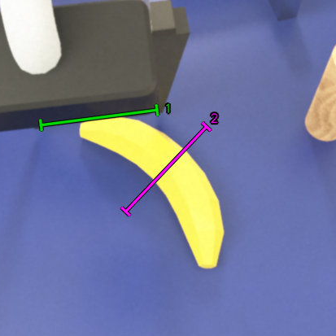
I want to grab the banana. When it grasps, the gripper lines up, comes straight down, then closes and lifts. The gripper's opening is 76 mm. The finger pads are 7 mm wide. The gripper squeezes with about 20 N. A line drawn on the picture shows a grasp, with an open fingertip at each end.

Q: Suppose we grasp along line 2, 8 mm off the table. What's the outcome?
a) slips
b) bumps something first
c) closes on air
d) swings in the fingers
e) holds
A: e
